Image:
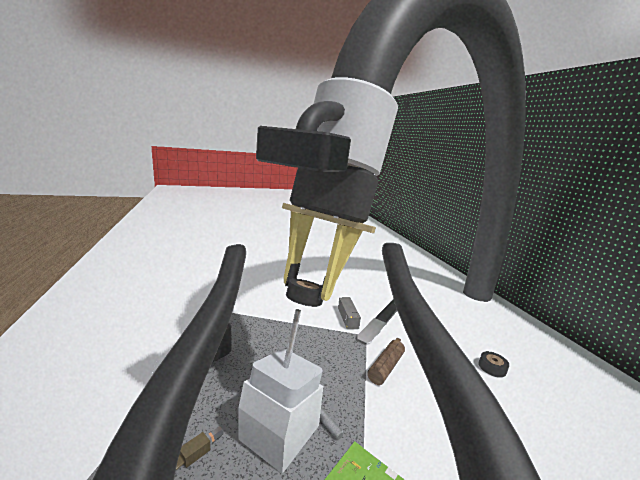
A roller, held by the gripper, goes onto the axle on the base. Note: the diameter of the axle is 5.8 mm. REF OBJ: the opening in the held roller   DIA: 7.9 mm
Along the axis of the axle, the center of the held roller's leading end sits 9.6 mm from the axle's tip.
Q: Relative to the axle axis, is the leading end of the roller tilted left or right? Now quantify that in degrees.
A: Left, 2 deg
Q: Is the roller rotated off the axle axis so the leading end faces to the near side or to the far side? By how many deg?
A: Near side, 2 deg
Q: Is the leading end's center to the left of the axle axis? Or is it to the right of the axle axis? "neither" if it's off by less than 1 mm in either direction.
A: Right
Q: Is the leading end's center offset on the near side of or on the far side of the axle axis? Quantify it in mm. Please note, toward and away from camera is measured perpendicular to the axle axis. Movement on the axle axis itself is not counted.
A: Can't tell exactly from this view: somewhere between 0 mm and 12 mm to the far side. I'd look again from closer, or from another side.
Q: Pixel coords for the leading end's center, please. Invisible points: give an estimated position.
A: (303, 299)
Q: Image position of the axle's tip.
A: (298, 310)
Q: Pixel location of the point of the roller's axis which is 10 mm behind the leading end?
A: (306, 289)
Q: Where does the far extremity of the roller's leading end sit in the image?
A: (304, 294)
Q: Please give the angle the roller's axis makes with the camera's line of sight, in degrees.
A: 74 deg
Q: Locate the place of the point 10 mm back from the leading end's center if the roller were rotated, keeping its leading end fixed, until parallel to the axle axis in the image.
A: (306, 289)
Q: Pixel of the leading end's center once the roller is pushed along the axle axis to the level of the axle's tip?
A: (301, 309)
